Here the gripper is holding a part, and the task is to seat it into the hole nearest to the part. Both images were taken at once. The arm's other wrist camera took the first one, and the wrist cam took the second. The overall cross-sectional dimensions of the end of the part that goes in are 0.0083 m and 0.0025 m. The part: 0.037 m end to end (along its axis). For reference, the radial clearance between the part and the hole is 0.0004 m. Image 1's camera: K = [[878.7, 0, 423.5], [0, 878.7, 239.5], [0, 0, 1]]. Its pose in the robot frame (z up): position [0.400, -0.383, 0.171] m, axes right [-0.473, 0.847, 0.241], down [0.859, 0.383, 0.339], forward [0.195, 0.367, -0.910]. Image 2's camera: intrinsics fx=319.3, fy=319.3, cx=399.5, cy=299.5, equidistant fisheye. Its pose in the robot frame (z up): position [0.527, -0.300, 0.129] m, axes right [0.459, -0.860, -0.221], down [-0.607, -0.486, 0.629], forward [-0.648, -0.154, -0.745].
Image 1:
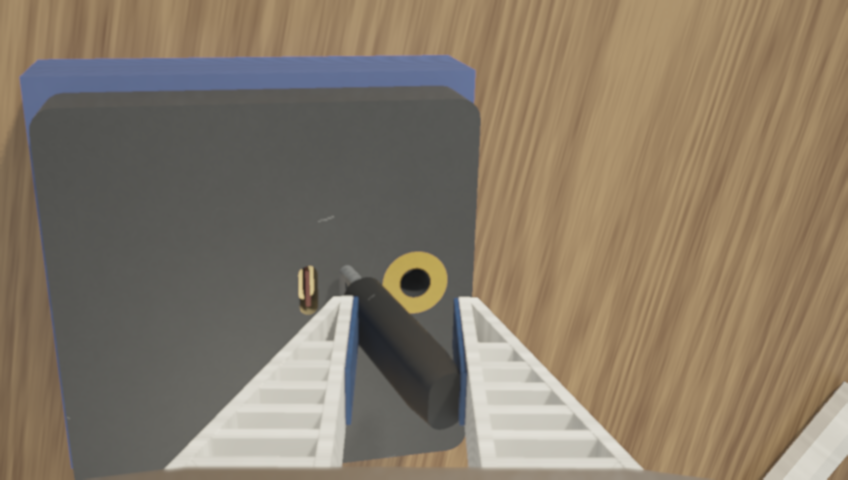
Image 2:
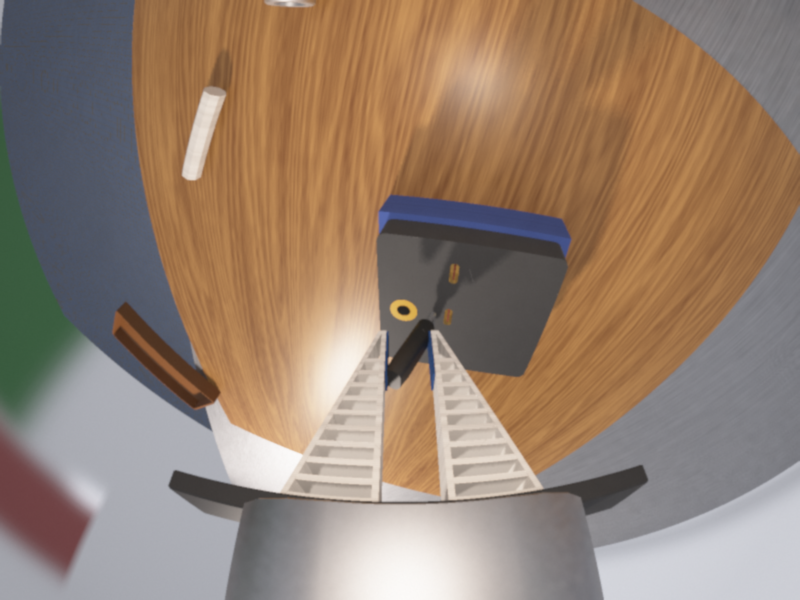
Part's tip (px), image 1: (345,286)
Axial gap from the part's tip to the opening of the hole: 1.6 mm

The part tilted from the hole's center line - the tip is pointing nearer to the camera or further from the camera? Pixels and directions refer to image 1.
Nearer

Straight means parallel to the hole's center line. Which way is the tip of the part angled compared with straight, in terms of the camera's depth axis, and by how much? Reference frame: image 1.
Toward the camera, 9°
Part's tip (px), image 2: (432,319)
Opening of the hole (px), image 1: (308,290)
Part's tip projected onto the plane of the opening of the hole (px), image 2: (433,316)
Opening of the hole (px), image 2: (447,317)
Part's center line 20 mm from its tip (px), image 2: (413,349)
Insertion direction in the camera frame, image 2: [0.22, -0.63, 0.75]
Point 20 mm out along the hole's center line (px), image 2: (441,353)
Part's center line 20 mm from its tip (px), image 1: (395,342)
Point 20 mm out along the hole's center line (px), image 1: (324,342)

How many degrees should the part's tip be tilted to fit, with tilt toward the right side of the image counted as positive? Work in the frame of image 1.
11°

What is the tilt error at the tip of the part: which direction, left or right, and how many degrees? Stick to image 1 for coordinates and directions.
Left, 11°
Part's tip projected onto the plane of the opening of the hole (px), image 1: (344,282)
